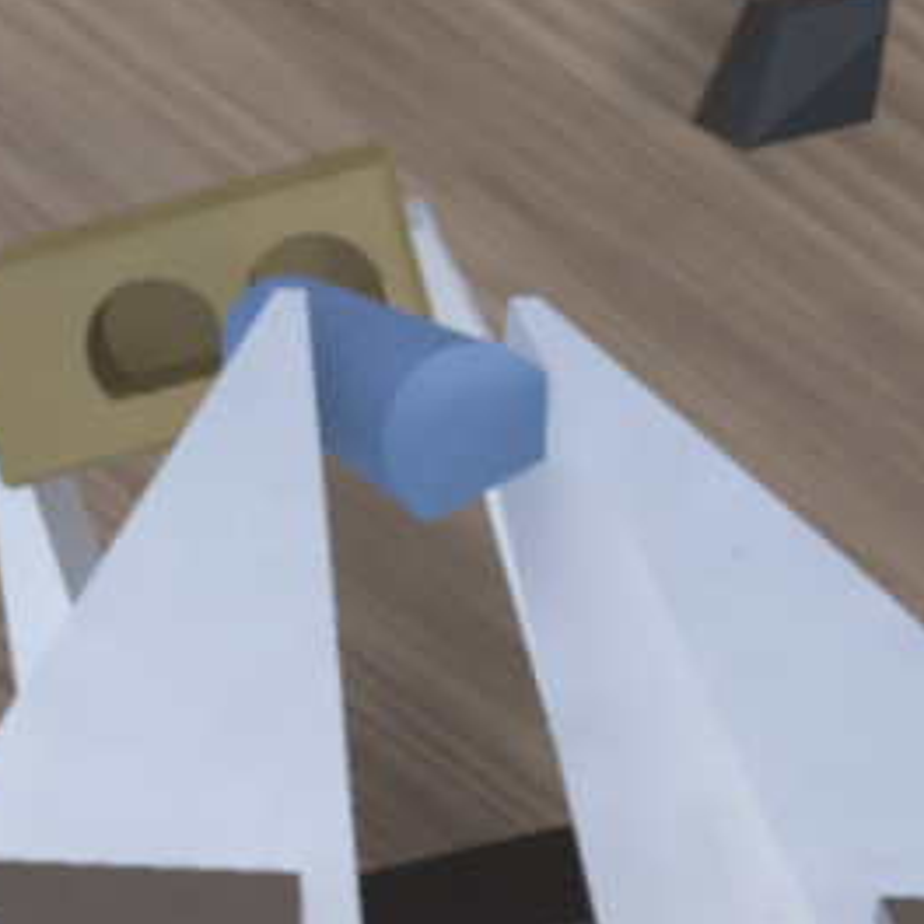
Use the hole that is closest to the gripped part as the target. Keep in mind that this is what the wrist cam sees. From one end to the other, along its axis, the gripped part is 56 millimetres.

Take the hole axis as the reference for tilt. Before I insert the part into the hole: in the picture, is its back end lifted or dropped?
Lifted
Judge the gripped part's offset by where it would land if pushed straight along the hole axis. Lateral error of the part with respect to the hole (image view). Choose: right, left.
Left
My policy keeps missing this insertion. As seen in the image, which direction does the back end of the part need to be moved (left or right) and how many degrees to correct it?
Left, 17 degrees
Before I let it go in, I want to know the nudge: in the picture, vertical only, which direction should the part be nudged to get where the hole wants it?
Up
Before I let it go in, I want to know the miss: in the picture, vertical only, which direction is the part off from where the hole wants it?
Down
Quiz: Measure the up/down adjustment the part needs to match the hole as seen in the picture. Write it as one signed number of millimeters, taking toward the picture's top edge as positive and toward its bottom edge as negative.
+0.8 mm
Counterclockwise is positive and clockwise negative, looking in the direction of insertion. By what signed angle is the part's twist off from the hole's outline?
+9°
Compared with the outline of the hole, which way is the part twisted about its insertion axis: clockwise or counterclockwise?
It's twisted counterclockwise.
